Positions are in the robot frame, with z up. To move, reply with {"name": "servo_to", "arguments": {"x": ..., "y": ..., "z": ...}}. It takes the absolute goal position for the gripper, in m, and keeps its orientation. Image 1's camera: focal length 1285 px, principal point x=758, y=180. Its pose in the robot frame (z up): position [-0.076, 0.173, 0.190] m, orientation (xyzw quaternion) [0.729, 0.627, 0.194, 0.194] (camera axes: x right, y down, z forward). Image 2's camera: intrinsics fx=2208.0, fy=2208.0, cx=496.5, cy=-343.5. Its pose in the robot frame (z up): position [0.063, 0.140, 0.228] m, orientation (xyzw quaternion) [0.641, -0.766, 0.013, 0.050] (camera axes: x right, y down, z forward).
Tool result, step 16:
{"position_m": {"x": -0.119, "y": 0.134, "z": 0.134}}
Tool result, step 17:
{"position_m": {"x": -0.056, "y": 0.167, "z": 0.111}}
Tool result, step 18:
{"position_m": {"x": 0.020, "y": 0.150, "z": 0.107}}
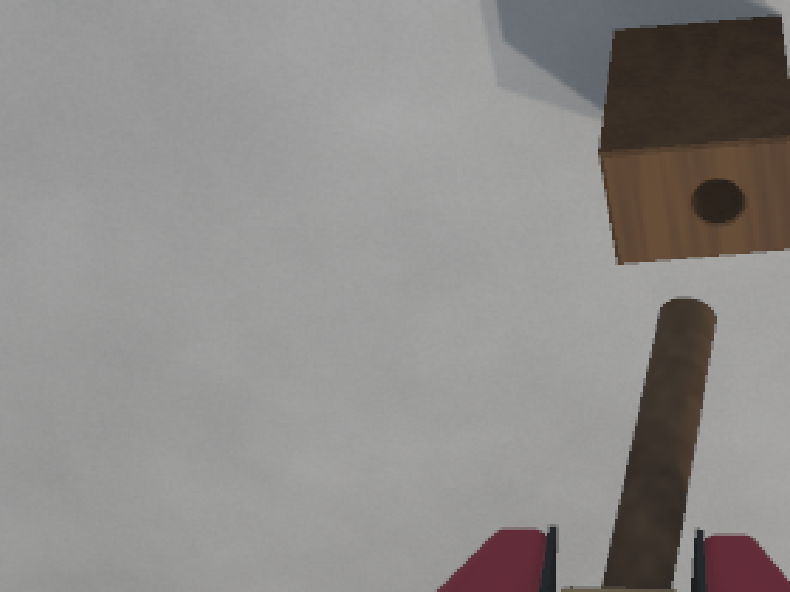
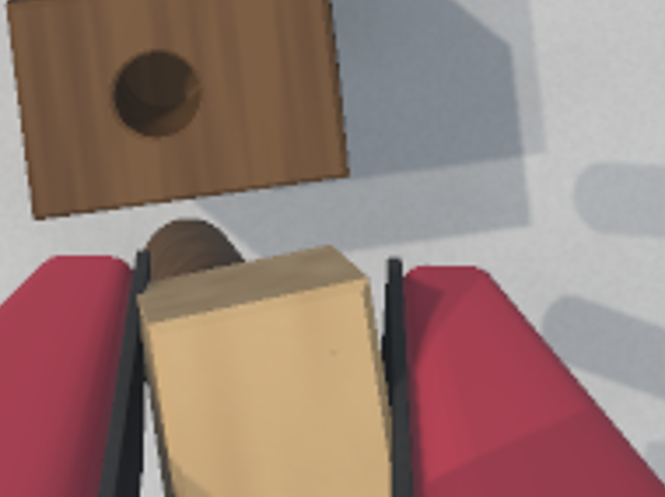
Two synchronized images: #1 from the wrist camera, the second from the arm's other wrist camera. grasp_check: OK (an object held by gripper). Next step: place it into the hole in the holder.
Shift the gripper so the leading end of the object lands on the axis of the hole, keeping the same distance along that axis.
{"name": "servo_to", "arguments": {"x": 0.025, "y": 0.153, "z": 0.107}}
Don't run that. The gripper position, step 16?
{"x": -0.119, "y": 0.134, "z": 0.134}
